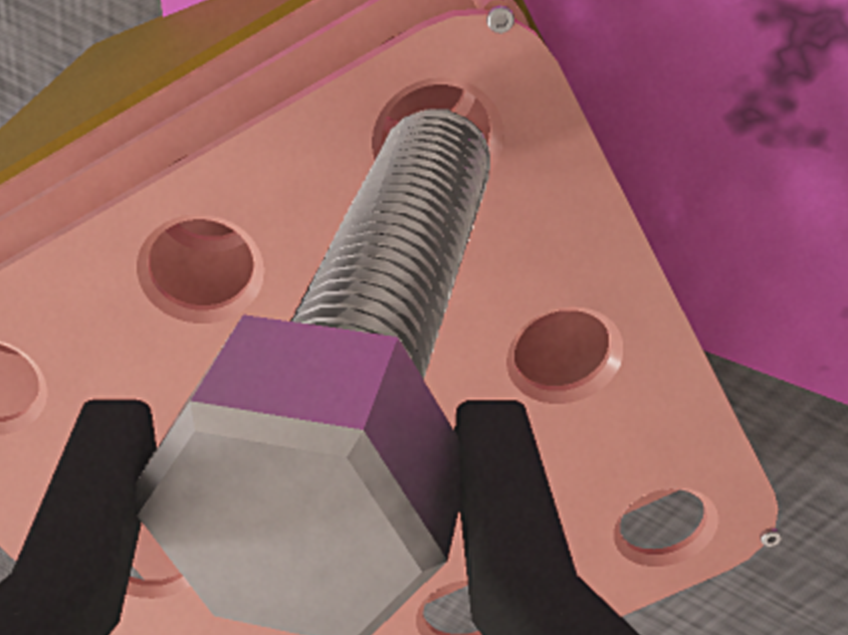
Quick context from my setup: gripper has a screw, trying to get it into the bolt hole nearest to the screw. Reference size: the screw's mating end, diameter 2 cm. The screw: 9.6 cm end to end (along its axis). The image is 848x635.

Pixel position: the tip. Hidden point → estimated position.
(438,156)
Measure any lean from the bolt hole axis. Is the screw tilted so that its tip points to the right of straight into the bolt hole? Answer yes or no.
yes
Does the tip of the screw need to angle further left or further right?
Further left
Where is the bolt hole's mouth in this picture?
(438,140)
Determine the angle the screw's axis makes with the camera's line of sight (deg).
27 degrees
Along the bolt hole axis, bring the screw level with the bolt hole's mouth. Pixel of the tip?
(433,140)
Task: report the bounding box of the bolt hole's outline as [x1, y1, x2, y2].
[382, 88, 493, 190]
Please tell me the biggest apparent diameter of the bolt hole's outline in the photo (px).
112 px
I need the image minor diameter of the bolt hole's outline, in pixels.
101 px
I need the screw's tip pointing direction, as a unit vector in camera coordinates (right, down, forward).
[0.25, -0.48, 0.84]
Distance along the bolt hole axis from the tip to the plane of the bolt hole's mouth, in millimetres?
7.4 mm
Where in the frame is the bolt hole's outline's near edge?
(421,91)
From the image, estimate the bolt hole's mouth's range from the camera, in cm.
19.7 cm
